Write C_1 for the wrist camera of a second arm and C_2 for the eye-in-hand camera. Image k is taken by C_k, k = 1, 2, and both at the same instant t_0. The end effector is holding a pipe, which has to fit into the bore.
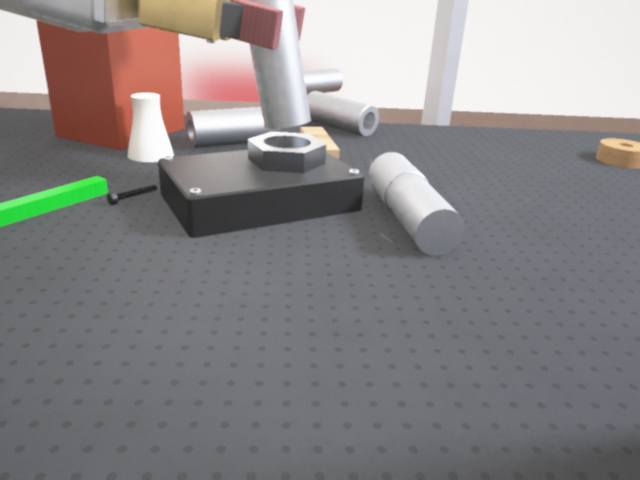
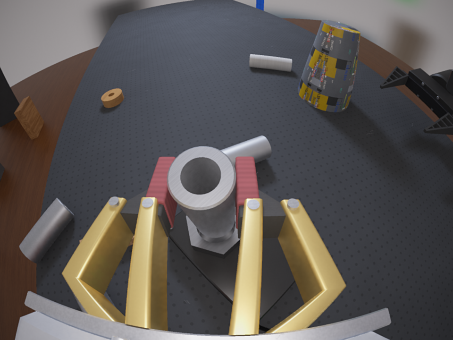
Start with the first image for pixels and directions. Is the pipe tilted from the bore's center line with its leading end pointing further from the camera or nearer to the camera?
nearer
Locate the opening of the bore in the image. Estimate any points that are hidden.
(287, 141)
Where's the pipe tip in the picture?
(287, 123)
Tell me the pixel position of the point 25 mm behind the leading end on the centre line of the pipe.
(280, 80)
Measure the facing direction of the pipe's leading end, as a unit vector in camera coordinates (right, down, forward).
[0.14, 0.92, 0.37]
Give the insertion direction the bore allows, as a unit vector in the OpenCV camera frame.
[-0.05, 0.90, 0.44]
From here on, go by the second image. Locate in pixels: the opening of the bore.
(215, 224)
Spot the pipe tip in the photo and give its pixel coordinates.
(214, 218)
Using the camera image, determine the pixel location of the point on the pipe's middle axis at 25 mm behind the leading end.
(211, 208)
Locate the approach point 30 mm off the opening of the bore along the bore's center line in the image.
(213, 204)
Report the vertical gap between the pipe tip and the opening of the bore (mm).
11.1
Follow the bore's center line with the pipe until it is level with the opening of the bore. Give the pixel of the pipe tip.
(215, 224)
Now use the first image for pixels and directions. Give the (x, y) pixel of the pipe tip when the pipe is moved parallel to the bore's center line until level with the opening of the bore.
(287, 141)
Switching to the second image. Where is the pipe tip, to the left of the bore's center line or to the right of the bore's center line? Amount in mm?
0.1 mm left
